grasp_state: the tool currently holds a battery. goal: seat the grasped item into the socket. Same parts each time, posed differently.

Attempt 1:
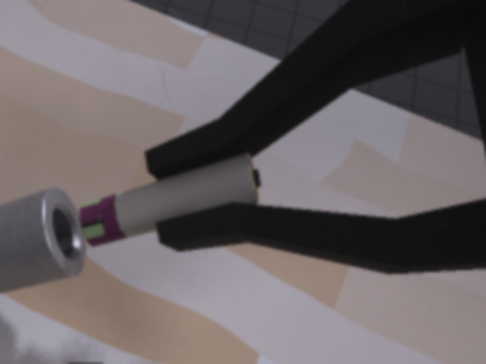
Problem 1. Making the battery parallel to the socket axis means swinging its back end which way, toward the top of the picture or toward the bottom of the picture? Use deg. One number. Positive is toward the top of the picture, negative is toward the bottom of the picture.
0

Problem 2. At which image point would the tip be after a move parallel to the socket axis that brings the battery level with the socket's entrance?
[66, 231]

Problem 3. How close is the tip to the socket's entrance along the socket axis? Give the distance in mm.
8 mm

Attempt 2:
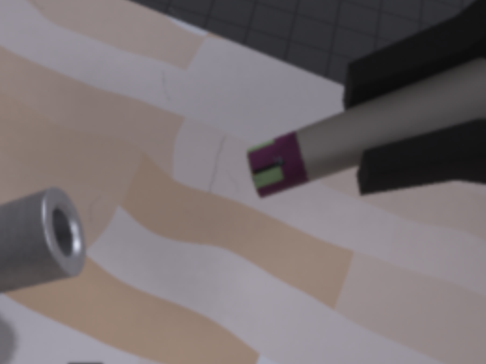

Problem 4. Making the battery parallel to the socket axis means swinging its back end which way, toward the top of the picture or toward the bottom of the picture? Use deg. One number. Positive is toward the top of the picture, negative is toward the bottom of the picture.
-4

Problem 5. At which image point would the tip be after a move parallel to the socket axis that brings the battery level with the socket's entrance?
[69, 226]

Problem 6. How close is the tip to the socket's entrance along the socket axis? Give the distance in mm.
57 mm

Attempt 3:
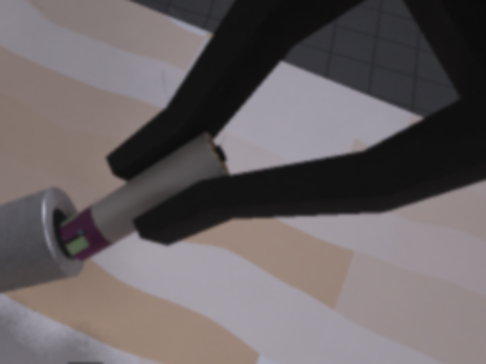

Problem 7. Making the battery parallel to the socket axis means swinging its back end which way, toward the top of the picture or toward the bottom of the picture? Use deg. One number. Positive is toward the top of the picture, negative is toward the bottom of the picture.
-15

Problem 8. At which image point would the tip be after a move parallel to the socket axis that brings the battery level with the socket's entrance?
[67, 243]

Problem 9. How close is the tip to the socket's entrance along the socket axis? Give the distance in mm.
2 mm

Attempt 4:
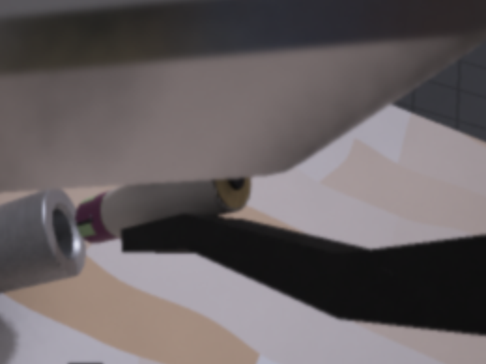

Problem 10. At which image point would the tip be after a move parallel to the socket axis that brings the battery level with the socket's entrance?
[60, 230]

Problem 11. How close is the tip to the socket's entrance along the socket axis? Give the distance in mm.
11 mm

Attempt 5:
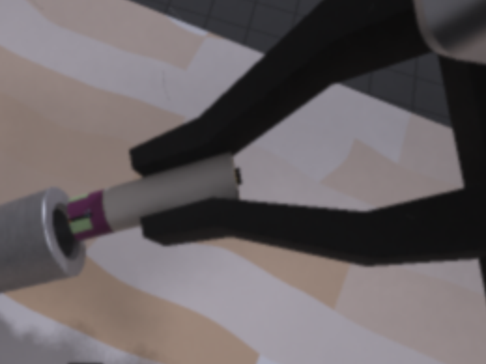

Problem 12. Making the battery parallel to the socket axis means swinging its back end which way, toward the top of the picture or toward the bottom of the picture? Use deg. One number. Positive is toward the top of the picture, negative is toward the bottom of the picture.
1

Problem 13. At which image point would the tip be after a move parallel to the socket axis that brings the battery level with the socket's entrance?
[66, 222]

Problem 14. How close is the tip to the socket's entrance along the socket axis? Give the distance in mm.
3 mm
